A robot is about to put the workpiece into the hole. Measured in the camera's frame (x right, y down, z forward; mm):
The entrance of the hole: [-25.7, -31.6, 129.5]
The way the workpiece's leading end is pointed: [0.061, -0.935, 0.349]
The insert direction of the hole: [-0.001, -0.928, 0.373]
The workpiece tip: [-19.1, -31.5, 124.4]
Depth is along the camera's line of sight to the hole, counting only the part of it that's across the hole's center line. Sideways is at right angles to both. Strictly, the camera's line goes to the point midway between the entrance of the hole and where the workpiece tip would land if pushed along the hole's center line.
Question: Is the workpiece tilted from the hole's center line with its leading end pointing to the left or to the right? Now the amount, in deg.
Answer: 3.2° right
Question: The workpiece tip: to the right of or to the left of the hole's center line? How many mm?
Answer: 5.5 mm right
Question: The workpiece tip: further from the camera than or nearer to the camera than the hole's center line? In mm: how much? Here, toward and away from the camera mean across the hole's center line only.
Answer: 5.9 mm nearer
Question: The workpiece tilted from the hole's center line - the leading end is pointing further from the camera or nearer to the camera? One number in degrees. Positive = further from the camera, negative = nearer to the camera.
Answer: -2.2
